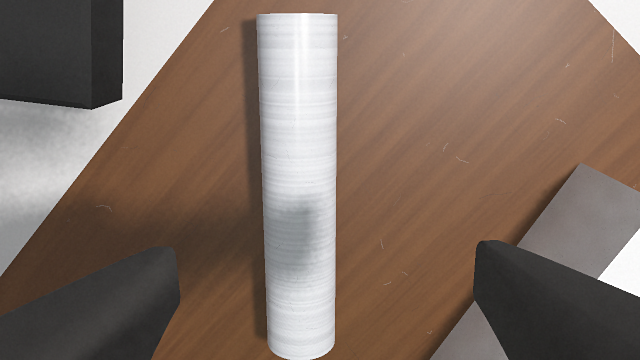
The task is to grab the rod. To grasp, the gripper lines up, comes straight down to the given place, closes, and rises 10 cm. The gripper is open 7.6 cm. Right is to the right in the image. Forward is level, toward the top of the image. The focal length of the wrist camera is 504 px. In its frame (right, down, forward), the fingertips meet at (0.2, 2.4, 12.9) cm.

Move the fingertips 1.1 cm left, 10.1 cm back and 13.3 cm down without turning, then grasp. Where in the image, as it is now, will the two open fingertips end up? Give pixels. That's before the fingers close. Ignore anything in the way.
(236, 327) and (370, 325)

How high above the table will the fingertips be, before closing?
1.7 cm

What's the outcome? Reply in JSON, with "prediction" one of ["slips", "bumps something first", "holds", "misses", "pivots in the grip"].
{"prediction": "holds"}

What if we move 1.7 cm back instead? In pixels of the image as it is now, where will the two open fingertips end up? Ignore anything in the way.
(183, 334) and (468, 329)

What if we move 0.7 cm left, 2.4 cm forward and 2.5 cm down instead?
(169, 160) and (431, 155)

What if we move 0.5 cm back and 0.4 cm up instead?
(175, 299) and (476, 293)

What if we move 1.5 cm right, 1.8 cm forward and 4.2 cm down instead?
(255, 166) and (487, 161)
